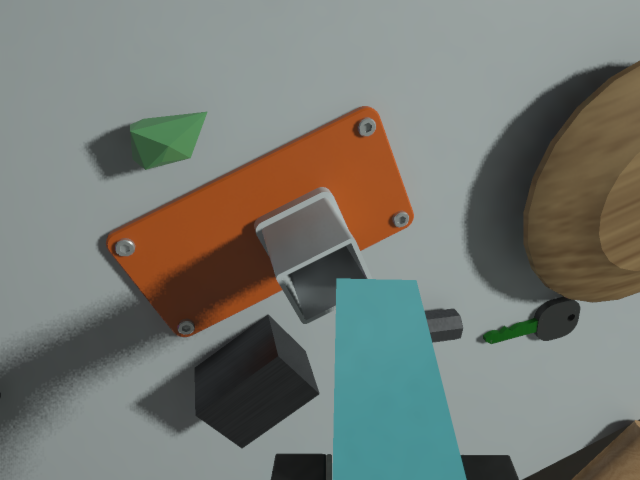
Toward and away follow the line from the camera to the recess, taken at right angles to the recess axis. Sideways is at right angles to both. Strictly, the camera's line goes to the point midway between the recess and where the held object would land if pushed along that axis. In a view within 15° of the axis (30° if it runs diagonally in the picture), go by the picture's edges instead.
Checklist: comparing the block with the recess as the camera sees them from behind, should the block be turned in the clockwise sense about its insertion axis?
No

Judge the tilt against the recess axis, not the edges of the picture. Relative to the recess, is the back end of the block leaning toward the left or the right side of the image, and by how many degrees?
Toward the left side, 15 degrees

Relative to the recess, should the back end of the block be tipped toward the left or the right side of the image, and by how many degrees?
Toward the right side, 15 degrees

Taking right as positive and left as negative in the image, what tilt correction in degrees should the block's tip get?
-15°

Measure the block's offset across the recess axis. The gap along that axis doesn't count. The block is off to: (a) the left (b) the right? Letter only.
b
